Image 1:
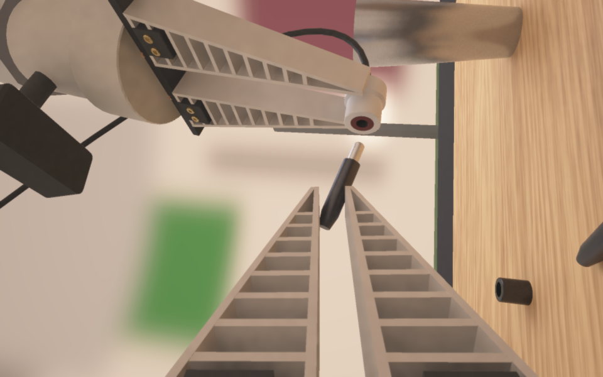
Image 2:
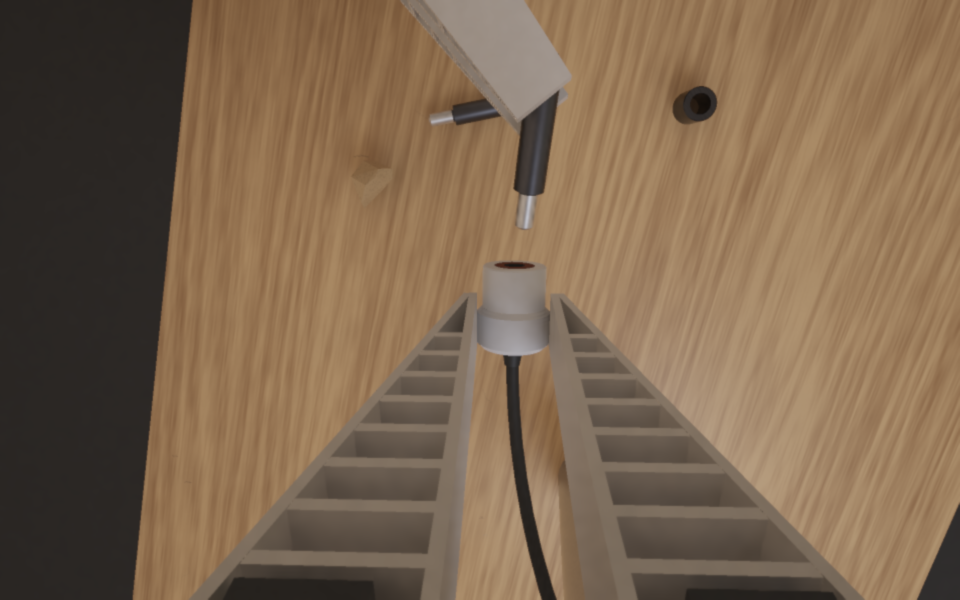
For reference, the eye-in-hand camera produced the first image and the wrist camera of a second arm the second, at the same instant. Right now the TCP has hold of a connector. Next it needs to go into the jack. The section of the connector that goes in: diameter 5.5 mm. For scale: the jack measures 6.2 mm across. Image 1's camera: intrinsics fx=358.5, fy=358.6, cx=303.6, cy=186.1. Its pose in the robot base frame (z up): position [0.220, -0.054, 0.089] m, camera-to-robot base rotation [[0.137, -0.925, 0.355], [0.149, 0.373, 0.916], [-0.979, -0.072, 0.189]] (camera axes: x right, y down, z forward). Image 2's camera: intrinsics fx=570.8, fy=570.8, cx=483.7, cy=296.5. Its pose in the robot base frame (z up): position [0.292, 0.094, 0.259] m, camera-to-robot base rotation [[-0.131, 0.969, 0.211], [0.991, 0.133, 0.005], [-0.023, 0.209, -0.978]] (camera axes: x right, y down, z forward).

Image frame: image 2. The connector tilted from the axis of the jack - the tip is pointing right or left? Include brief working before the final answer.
Tip at x=523, y=227
30 mm back along its center line: x=538, y=118
If it were straight, that would be at x=526, y=116
The difference has a component of 11.3 px right
At about 3.81 px/mm, that's 11.3 / 3.81 = 3.0 mm
Its rear end leans asin(3.0 / 30) = 6° that way, so its tip points left
Final answer: left
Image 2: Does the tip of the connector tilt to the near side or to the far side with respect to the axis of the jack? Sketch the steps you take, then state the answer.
If it were straight, the connector would be seen about 84° from end-on
It's seen about 69° from end-on
Its rear end leans 84 - 69 = 15° to the near side, so its tip points to the far side
Final answer: far side
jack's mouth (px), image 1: x=362, y=123
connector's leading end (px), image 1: x=359, y=144
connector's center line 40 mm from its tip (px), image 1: x=328, y=216
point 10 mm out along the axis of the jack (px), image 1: x=360, y=139
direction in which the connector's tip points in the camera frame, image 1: [0.40, -0.86, 0.31]
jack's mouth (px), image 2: x=514, y=265
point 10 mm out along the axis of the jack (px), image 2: x=515, y=230
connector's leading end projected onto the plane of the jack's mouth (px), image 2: x=522, y=265
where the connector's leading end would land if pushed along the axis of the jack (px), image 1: x=362, y=126
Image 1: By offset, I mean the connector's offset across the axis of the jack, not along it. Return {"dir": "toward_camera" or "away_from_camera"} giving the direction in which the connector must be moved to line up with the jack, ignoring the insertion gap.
{"dir": "toward_camera"}
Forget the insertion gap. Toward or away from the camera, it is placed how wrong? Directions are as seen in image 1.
Too far away from the camera
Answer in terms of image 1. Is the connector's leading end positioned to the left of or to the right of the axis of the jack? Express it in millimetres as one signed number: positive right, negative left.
0.2
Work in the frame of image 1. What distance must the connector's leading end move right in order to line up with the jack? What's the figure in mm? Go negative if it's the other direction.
-0.2
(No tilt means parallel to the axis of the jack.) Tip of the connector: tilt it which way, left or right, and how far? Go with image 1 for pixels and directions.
14° to the left
